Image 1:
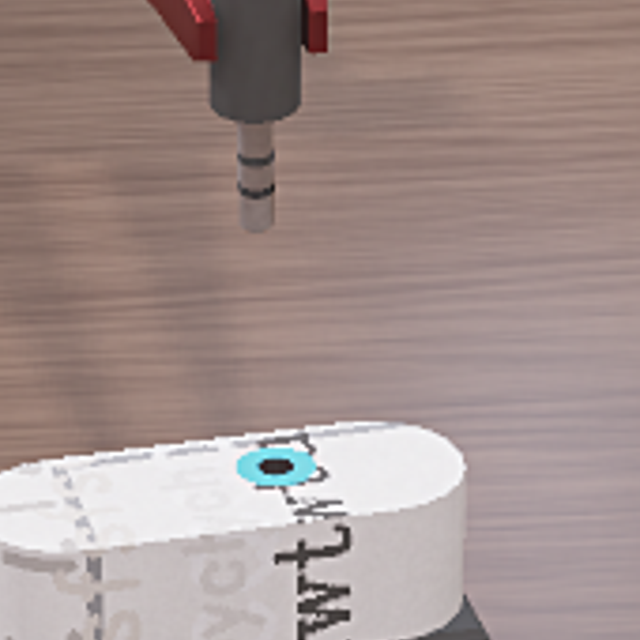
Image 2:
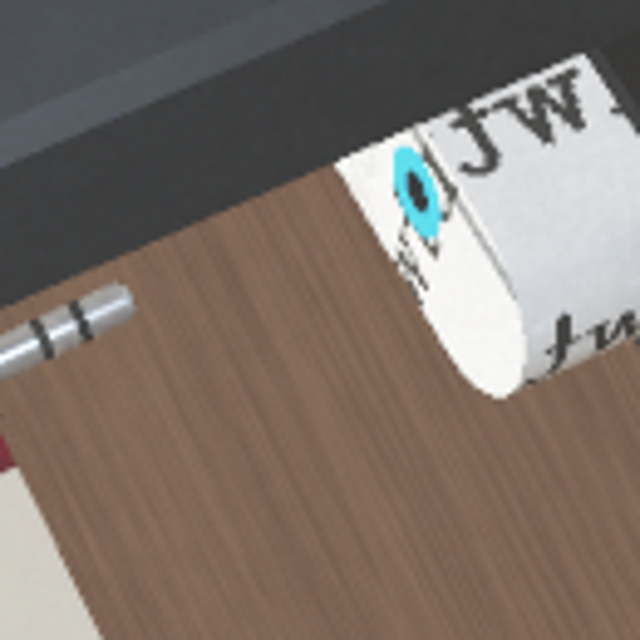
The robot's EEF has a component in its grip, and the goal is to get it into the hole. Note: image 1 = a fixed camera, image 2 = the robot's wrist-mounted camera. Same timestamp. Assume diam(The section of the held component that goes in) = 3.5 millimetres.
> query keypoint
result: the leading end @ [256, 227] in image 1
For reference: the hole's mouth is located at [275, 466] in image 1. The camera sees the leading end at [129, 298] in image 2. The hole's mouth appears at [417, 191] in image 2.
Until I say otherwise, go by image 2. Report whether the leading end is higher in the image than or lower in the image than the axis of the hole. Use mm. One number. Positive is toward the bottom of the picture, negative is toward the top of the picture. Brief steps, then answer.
Leading end at [129, 298], hole at [417, 191]
Gap along the axis ≈ 26.6 mm
Pushed straight in, it lands at [409, 174]
Its miss has a component of 19.2 px toward the top of the picture
Scale that way ≈ 12.05 px/mm
Offset = 19.2 / 12.05 = 1.6 mm
Answer: -1.6
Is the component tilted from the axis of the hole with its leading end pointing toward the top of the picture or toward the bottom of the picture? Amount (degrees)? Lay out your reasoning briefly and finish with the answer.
Leading end at [129, 298]
10 mm back along its center line: [21, 349]
If it were straight, that would be at [22, 346]
The difference has a component of 2.5 px toward the bottom of the picture
At about 12.24 px/mm, that's 2.5 / 12.24 = 0.2 mm
Its rear end leans asin(0.2 / 10) = 1° that way, so its leading end points toward the top of the picture
Answer: Up, 1°
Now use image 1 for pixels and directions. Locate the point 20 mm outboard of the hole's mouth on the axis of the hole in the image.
[273, 288]
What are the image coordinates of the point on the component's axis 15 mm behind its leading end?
[254, 92]
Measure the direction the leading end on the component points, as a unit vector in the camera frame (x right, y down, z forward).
[0.00, 0.83, 0.55]
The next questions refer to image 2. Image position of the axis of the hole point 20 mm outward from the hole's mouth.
[207, 284]
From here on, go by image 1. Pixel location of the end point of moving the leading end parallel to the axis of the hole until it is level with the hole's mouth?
[259, 466]
